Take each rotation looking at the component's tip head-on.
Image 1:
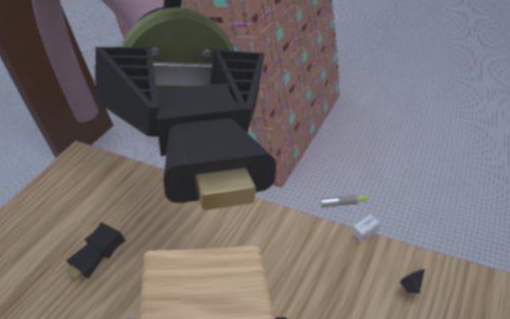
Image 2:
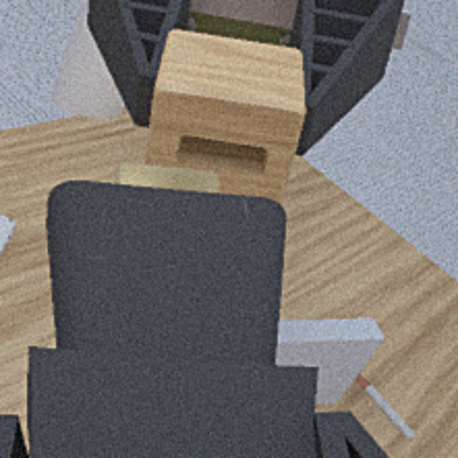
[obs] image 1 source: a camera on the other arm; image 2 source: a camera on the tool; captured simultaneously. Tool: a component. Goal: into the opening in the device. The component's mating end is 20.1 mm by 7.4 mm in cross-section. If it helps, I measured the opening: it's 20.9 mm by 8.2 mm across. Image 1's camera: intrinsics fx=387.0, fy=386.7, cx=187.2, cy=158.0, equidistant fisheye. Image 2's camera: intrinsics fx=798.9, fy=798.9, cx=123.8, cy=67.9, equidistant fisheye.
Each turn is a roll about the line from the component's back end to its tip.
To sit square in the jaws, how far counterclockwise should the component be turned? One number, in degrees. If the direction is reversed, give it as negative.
-8
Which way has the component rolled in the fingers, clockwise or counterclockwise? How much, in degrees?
8 degrees counterclockwise
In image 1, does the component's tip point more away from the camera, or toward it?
toward
